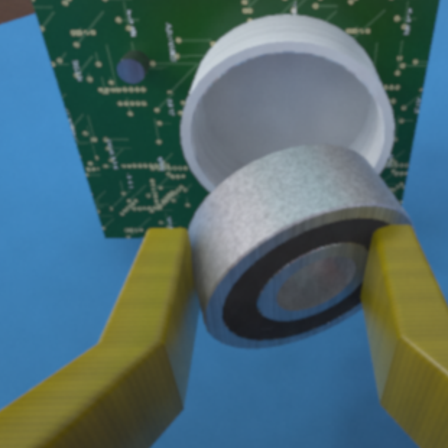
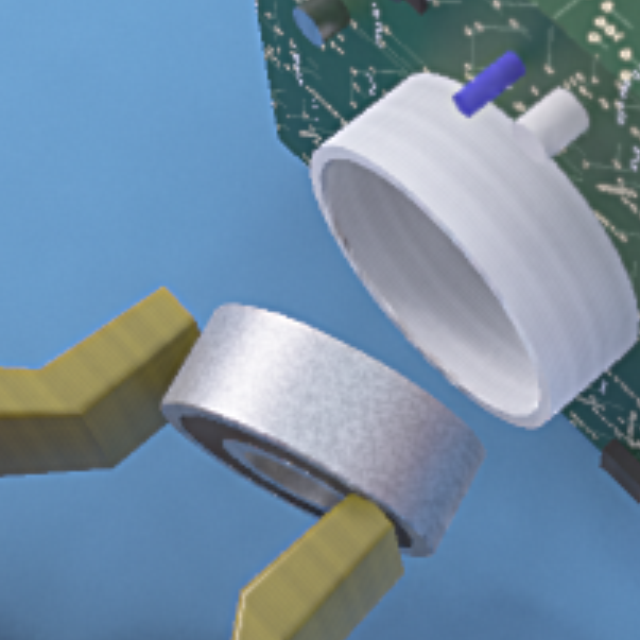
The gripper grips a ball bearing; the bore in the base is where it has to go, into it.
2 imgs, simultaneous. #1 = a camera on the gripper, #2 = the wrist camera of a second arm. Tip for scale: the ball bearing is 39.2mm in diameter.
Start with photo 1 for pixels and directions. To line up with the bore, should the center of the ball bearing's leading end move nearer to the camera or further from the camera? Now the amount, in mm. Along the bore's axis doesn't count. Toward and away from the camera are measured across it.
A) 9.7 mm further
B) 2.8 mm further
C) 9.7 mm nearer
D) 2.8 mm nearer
C
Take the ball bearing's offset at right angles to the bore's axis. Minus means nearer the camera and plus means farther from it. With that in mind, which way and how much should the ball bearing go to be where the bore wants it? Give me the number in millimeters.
-9.7 mm
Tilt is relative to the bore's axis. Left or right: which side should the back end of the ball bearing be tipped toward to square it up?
Left
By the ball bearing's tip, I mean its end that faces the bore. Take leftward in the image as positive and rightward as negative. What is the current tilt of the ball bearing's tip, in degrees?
19°
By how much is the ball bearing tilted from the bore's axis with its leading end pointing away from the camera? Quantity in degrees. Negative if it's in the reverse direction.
-8
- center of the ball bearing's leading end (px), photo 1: (287, 221)
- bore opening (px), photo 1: (288, 141)
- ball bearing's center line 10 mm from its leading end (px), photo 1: (307, 264)
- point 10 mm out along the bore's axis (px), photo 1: (289, 171)
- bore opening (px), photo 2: (427, 289)
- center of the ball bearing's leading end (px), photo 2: (349, 386)
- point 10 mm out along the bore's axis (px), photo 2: (367, 338)
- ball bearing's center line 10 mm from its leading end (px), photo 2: (311, 453)
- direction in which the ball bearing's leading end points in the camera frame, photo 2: [0.46, -0.84, 0.28]
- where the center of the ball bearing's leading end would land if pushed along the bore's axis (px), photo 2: (427, 321)
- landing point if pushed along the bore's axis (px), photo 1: (286, 177)
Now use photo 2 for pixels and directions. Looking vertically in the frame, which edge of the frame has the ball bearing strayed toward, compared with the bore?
The bottom edge
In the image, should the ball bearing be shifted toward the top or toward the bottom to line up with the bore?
Toward the top
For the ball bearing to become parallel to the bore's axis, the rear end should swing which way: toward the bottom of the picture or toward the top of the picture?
up
